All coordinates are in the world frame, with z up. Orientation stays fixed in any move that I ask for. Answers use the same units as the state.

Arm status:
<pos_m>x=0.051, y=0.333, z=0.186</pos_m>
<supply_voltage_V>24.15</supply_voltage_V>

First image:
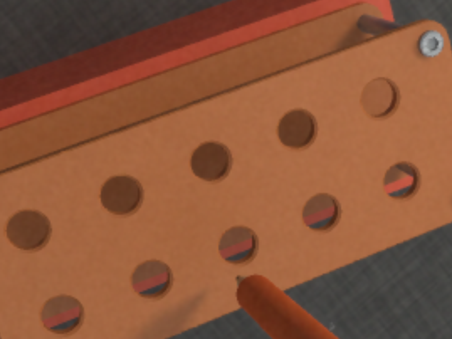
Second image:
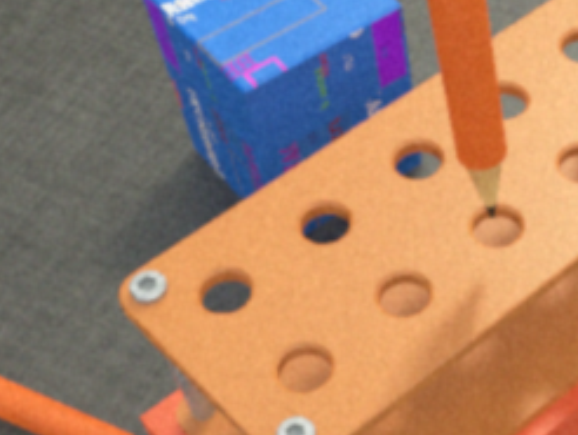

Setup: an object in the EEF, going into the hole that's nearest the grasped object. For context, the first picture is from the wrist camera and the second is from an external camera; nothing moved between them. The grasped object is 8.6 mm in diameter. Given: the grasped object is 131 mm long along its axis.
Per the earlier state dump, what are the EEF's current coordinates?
x=0.051, y=0.333, z=0.186
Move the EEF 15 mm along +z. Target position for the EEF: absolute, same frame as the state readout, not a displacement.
x=0.051, y=0.333, z=0.201
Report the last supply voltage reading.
24.15 V
